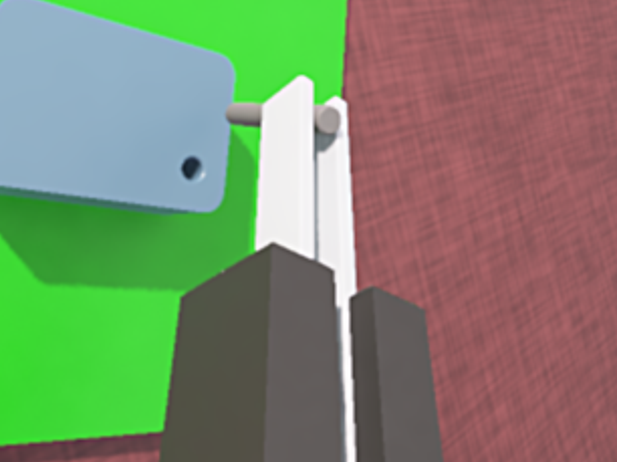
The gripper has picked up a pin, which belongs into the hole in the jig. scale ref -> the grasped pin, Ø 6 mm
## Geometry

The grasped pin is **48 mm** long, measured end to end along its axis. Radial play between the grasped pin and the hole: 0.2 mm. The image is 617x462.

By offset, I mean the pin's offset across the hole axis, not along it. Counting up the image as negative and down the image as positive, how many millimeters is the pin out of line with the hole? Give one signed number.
-12 mm

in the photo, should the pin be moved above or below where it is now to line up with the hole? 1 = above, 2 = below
2

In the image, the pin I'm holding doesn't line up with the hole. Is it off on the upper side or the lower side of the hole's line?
upper

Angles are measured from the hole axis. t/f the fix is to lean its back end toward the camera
false

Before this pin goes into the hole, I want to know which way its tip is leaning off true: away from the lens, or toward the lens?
Away from the lens

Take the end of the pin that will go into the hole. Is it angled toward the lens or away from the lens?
Away from the lens

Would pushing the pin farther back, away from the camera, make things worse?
Yes

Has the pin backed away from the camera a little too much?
Yes

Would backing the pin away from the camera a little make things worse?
Yes

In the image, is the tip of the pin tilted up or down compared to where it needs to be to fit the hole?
up
